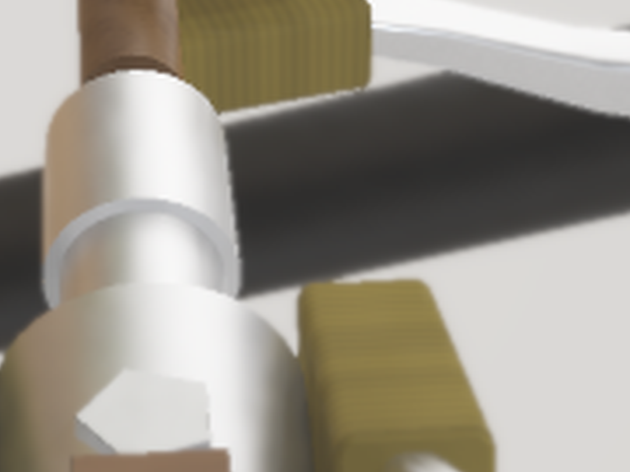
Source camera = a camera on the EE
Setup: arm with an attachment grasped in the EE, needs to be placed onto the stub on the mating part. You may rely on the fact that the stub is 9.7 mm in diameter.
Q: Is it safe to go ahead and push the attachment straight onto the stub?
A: Yes. It's lined up and straight, so slide it straight on.
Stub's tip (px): (132, 100)
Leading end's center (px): (134, 145)
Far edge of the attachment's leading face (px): (138, 218)
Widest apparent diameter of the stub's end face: 107 px
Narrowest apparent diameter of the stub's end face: 89 px
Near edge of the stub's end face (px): (129, 55)
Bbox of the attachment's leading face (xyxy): [44, 68, 223, 218]
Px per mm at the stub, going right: 11.0
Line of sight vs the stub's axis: 33 degrees
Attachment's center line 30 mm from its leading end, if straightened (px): (146, 365)
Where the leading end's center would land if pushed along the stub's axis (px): (132, 100)
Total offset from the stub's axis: 0.0 mm
